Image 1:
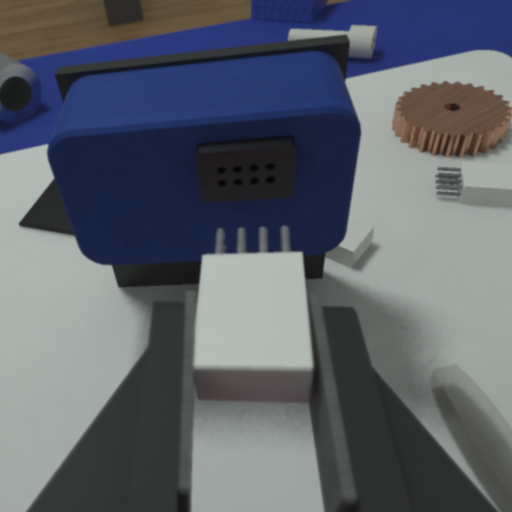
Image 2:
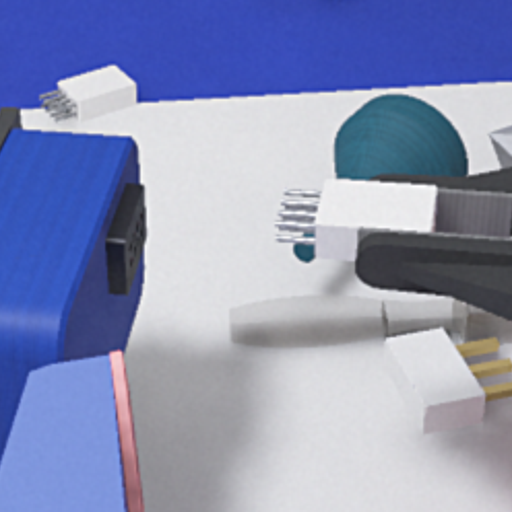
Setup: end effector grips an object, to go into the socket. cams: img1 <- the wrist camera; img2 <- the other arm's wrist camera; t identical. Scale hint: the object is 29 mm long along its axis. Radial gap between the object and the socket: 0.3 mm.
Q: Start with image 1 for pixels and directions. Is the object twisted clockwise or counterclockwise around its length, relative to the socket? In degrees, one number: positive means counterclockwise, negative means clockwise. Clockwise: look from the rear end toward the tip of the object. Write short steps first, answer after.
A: Across its tip, its midline runs from (218, 239) to (287, 237)
Matched to the socket, that would run from (218, 238) to (287, 237)
So it's rolled about 1° counterclockwise
Final answer: +1
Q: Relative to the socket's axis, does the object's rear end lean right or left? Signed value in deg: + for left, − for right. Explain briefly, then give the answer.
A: Tip at (252, 238)
20 mm back along its center line: (252, 331)
If it were straight, that would be at (260, 334)
The difference has a component of 7.9 px left
At about 7.13 px/mm, that's 7.9 / 7.13 = 1.1 mm
Its rear end leans asin(1.1 / 20) = 3° that way, so its tip points right
Final answer: +3
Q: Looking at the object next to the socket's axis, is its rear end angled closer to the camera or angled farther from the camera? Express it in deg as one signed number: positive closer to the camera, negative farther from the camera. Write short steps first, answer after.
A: Tip at (252, 238)
20 mm back along its center line: (252, 331)
If it were straight, that would be at (260, 334)
The difference has a component of 3.7 px closer to the camera
At about 4.18 px/mm, that's 3.7 / 4.18 = 0.9 mm
Its rear end leans asin(0.9 / 20) = 3° that way, so its tip points farther from the camera
Final answer: +3
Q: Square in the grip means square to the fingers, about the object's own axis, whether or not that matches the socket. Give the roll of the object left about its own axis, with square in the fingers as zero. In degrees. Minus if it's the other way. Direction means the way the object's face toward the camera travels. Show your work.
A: Across its tip, its midline runs from (218, 239) to (287, 237)
Square in the fingers, that would run from (218, 236) to (287, 240)
So it's rolled about 7° left
Final answer: +7
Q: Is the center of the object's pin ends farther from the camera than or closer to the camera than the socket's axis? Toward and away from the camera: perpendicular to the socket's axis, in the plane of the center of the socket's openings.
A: Closer
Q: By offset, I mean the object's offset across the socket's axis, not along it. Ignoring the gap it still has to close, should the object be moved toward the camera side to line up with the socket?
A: No
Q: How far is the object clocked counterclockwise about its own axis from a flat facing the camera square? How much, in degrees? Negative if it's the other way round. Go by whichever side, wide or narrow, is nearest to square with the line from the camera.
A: +2
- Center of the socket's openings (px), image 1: (246, 175)
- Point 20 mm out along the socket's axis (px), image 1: (251, 239)
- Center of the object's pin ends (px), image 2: (280, 214)
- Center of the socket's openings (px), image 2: (136, 239)
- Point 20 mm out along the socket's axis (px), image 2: (235, 247)
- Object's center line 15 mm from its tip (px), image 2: (358, 220)
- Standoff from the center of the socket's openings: 28.8 mm
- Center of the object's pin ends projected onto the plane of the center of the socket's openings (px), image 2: (134, 203)
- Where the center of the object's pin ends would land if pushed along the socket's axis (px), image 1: (244, 142)
